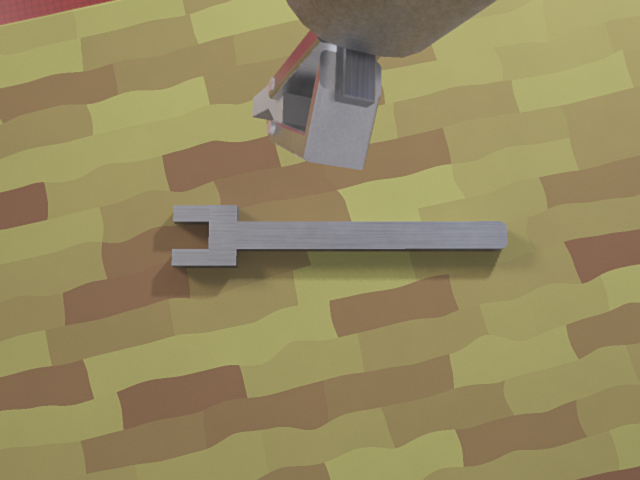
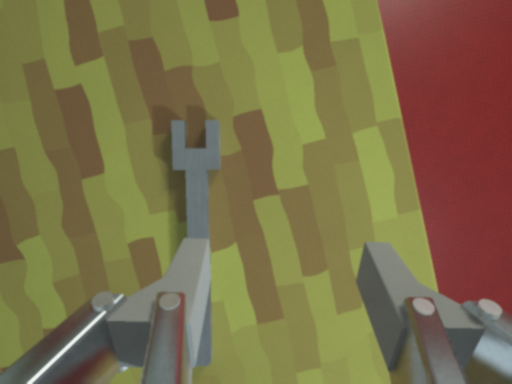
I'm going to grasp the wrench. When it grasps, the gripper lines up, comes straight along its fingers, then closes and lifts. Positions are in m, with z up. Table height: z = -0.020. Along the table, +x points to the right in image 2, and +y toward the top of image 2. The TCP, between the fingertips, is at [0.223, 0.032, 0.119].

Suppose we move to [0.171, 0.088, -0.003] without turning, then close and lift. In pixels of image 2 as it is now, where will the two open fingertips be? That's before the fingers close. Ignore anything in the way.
[156, 125] and [227, 127]

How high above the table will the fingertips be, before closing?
0.017 m

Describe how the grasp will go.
The fingers miss it, and close on air.

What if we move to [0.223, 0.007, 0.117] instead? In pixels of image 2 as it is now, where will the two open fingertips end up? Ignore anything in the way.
[211, 332] and [356, 335]

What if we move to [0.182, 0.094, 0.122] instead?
[65, 49] and [228, 53]

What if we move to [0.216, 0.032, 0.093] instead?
[201, 241] and [321, 244]

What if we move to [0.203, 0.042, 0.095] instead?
[167, 215] and [289, 218]
